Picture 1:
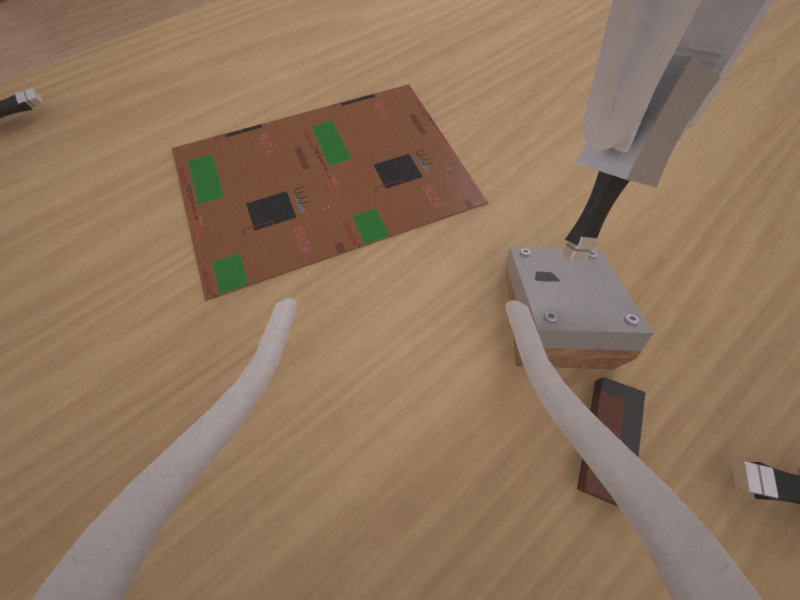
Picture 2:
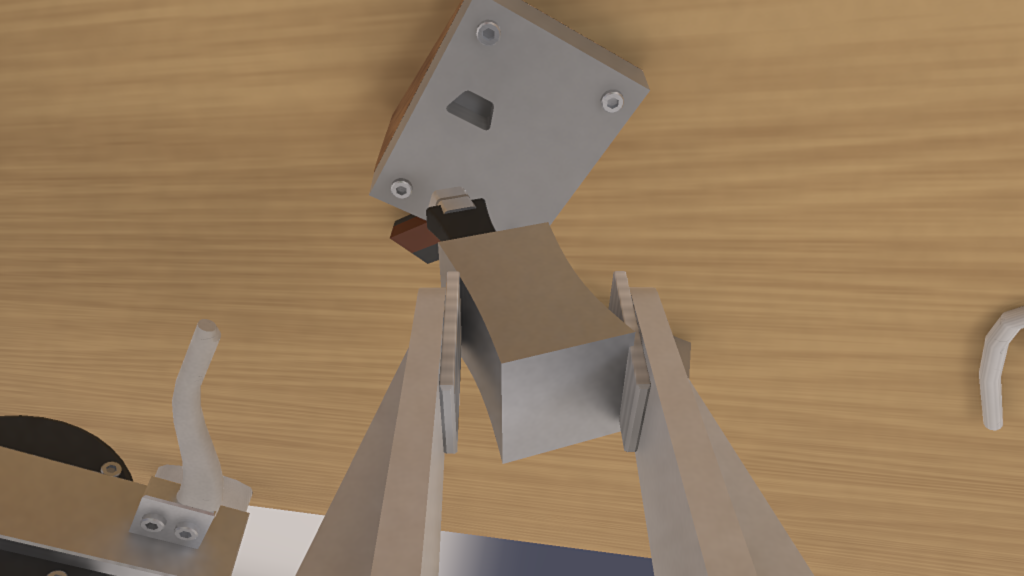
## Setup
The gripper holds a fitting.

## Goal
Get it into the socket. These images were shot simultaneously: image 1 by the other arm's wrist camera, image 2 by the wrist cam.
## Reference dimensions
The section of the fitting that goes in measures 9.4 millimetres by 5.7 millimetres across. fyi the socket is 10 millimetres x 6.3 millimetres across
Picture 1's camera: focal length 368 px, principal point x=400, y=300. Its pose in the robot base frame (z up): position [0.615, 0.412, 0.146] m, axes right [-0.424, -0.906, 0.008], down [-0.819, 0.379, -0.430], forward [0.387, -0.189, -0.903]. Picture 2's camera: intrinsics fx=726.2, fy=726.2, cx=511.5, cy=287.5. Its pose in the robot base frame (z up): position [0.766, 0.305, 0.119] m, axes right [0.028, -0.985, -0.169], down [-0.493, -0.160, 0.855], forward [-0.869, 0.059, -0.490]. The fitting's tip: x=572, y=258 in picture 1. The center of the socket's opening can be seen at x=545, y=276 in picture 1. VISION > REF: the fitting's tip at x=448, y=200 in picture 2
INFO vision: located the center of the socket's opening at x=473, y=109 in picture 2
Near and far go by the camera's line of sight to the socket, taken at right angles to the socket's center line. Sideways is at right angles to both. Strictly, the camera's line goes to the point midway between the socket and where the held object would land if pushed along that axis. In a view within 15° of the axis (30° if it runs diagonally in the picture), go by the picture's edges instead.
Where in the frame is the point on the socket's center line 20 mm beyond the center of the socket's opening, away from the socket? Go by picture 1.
x=561, y=233
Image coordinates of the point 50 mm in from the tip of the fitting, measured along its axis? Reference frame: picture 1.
x=654, y=99
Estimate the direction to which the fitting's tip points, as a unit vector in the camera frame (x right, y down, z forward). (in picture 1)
[-0.25, 0.85, 0.46]
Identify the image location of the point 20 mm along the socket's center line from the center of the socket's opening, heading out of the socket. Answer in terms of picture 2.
x=471, y=159
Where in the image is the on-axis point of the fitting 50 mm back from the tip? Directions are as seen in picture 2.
x=543, y=359
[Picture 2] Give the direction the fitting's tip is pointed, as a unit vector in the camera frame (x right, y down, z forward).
[-0.34, -0.54, 0.77]
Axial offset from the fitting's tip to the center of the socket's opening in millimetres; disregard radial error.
17.5 mm
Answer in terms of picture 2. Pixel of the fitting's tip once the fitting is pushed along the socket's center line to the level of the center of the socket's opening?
x=451, y=154
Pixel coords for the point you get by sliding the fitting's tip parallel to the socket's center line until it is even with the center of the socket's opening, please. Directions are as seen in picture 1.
x=556, y=295
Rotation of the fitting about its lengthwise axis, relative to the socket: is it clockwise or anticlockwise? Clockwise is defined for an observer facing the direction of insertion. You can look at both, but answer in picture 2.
Anticlockwise
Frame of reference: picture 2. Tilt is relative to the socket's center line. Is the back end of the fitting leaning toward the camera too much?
Yes
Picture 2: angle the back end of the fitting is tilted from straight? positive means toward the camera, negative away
+7°
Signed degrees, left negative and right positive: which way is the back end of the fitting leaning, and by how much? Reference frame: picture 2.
+18°
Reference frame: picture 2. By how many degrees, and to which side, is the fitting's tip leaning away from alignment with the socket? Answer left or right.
18 degrees, left
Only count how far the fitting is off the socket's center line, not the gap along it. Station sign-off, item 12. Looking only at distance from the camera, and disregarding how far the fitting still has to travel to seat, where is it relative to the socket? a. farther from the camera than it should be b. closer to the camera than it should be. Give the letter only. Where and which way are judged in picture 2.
a
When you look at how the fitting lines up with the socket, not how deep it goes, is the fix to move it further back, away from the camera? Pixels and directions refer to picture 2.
No
